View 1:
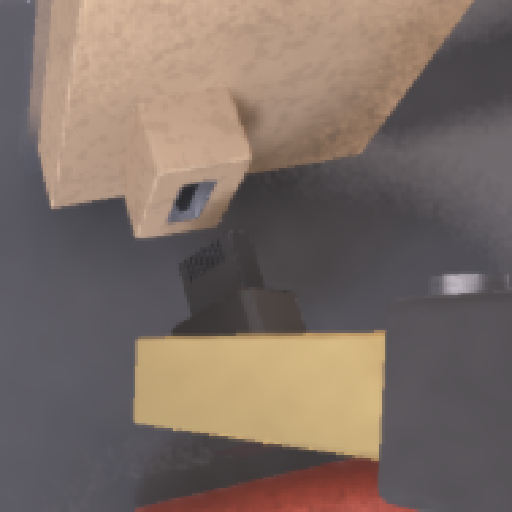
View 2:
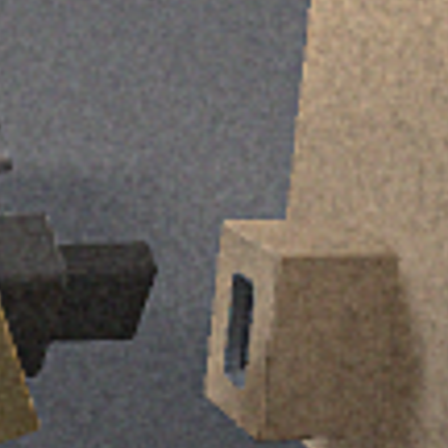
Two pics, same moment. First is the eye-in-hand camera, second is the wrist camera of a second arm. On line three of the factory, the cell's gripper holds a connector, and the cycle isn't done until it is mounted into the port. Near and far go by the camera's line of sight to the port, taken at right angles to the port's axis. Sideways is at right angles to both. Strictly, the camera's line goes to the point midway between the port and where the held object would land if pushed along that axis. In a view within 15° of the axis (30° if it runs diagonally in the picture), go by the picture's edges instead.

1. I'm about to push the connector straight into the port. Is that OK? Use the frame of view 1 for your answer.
Not yet. Turn the connector 28° counterclockwise, as seen from its tail end. Move the connector 1.0 mm left and 4.3 mm away from the camera. Then push it straight in.
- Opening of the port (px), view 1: (190, 202)
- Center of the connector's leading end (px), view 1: (212, 249)
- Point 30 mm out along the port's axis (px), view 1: (244, 379)
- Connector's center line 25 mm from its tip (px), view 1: (257, 410)
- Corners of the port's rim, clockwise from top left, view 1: (182, 185), (215, 179), (197, 217), (167, 222)
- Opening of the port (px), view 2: (239, 330)
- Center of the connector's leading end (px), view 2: (140, 290)
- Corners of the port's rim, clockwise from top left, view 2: (234, 272), (254, 286), (243, 388), (224, 372)
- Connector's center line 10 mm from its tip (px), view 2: (43, 294)
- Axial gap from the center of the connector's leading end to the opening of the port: 10.9 mm
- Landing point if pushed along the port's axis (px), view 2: (241, 286)
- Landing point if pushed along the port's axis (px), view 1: (193, 187)
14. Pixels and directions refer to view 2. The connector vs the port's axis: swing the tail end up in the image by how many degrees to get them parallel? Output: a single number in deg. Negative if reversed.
0
